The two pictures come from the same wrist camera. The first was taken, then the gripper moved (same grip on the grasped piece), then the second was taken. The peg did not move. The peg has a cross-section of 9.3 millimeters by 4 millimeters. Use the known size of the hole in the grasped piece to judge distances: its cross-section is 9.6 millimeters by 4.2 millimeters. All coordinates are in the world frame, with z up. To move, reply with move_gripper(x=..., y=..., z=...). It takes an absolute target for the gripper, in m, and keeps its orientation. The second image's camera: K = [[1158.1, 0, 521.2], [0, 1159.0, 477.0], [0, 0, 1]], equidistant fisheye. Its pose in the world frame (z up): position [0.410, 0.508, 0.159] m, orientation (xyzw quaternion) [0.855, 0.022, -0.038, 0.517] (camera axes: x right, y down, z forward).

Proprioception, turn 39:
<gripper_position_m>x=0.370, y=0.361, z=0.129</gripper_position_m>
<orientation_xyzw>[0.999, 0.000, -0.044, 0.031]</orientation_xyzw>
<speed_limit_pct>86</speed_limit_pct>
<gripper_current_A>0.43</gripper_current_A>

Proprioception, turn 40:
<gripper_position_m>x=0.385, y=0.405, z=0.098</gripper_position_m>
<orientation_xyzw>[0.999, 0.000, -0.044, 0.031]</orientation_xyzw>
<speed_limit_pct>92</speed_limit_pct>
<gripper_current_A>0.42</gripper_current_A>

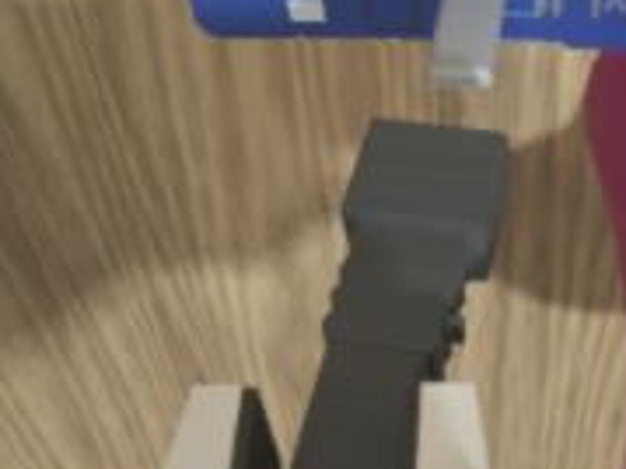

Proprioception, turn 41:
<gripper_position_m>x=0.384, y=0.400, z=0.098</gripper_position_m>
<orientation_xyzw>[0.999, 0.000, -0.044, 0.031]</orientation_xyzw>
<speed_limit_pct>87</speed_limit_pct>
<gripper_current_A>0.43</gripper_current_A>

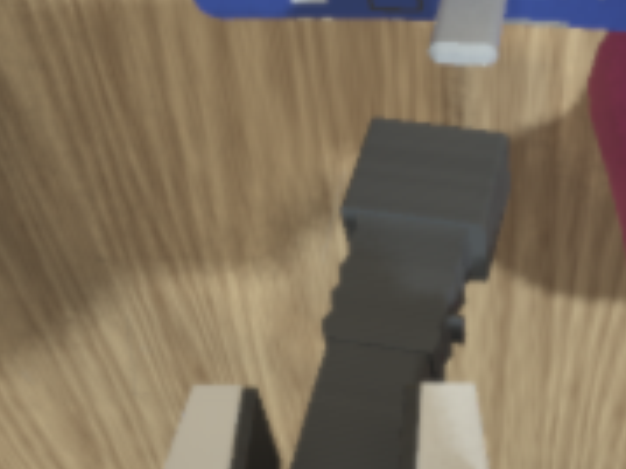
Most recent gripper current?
0.43 A
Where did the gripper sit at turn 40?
x=0.385, y=0.405, z=0.098
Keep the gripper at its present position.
move_gripper(x=0.384, y=0.400, z=0.098)
